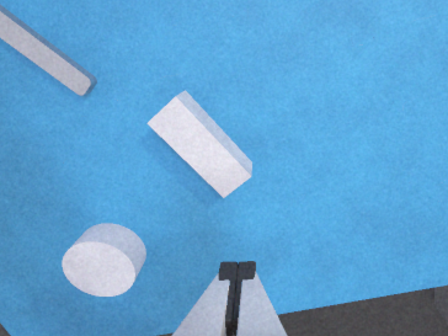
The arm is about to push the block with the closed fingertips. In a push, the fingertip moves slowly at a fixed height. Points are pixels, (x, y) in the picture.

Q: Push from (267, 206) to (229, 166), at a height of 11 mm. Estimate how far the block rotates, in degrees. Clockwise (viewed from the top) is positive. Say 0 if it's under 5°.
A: 0
